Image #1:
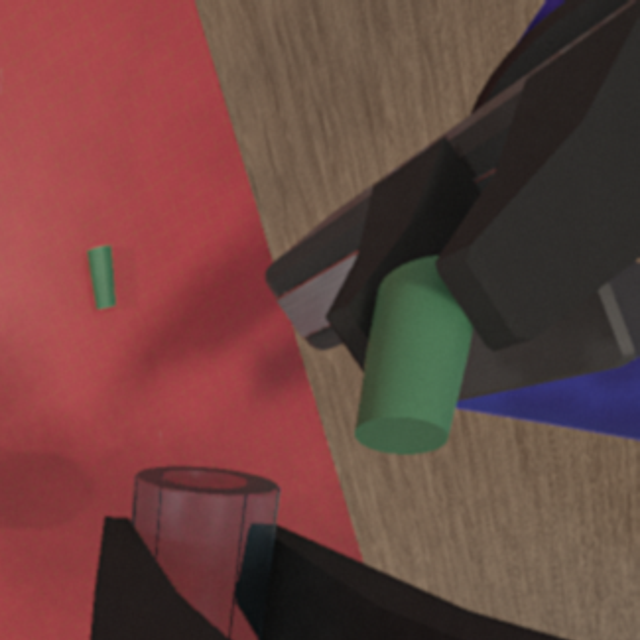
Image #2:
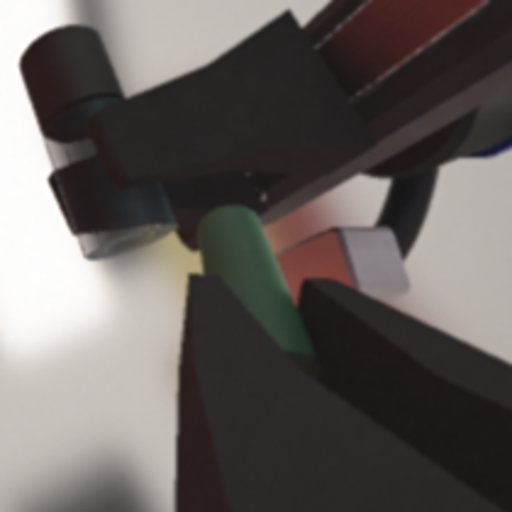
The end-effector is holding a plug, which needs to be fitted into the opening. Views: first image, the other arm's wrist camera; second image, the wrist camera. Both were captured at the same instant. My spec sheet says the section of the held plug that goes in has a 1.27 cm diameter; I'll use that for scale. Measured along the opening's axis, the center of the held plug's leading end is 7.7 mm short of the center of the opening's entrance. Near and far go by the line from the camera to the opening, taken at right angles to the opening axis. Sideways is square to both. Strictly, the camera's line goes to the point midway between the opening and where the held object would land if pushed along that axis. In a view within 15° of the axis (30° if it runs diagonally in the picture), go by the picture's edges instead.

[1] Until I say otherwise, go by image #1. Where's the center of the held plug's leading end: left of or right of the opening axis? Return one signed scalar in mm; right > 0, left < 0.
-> +26.1
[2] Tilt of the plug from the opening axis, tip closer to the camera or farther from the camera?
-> closer
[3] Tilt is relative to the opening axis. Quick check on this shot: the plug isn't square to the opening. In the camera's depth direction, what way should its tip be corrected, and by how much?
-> Away from the camera, 36.9°
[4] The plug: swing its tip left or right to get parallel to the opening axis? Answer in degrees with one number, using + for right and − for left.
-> +5.0
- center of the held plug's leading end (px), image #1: [398, 436]
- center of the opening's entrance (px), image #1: [203, 478]
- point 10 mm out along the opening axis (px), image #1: [208, 419]
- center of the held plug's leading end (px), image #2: [227, 228]
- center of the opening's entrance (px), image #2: [130, 243]
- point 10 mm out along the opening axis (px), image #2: [145, 284]
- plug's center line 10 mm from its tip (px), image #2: [239, 268]
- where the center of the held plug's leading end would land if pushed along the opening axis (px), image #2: [211, 191]
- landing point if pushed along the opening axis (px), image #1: [389, 483]
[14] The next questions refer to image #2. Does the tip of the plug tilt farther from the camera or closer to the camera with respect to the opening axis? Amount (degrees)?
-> 36.4° farther
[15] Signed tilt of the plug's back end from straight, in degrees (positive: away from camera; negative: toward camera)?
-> -36.4°
